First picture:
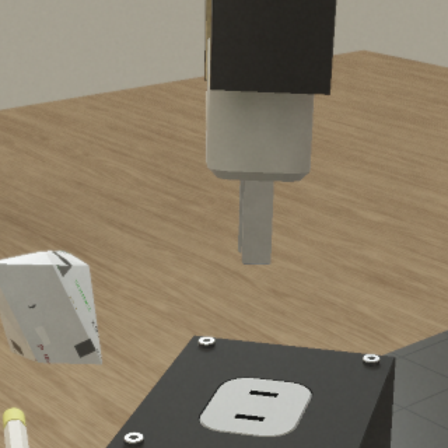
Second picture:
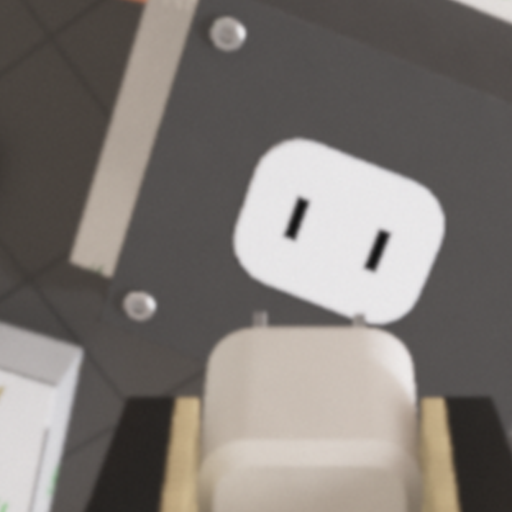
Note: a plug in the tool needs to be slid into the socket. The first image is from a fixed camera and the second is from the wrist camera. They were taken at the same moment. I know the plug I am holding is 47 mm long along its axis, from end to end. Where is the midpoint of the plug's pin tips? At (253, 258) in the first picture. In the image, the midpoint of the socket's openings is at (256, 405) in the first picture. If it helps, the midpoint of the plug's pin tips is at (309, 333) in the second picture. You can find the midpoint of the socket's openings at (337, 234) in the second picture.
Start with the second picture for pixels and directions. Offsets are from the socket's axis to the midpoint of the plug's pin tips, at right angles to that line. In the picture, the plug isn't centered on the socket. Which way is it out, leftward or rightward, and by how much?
Rightward, 1.3 mm

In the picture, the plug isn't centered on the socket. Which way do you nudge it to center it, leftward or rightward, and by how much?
Leftward, 1.3 mm

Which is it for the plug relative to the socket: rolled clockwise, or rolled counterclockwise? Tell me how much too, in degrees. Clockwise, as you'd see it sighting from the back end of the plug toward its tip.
counterclockwise, 19°

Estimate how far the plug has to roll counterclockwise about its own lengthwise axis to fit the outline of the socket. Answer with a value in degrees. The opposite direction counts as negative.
-19

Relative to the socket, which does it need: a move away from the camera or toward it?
away

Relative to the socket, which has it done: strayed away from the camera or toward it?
toward

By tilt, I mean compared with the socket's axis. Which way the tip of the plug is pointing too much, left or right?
It points too much to the left.
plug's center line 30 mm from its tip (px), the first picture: (258, 118)
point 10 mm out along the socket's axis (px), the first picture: (256, 367)
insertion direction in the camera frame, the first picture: [-0.01, 0.87, 0.50]
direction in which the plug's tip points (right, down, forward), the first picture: [-0.05, 0.93, 0.36]
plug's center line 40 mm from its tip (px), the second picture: (309, 502)
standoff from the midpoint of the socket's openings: 36.0 mm
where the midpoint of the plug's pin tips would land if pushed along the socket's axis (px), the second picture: (346, 234)
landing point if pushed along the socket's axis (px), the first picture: (255, 402)
